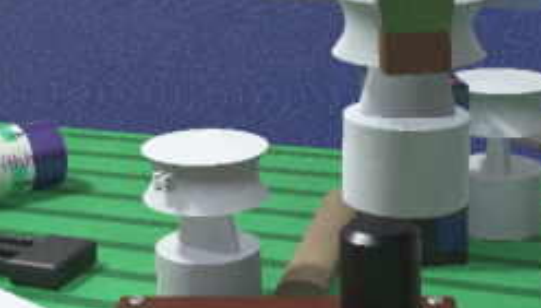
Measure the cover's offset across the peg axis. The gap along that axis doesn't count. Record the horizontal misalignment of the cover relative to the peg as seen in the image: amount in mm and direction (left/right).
6.1 mm right

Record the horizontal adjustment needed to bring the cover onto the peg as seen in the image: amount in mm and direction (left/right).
6.1 mm left

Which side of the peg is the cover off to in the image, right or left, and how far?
Right, 6.1 mm

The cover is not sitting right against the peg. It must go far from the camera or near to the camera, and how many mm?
Far from the camera, by 3.0 mm.

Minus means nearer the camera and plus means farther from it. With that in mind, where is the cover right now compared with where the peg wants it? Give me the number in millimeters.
-3.0 mm

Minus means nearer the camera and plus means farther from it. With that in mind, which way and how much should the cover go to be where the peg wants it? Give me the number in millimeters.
+3.0 mm
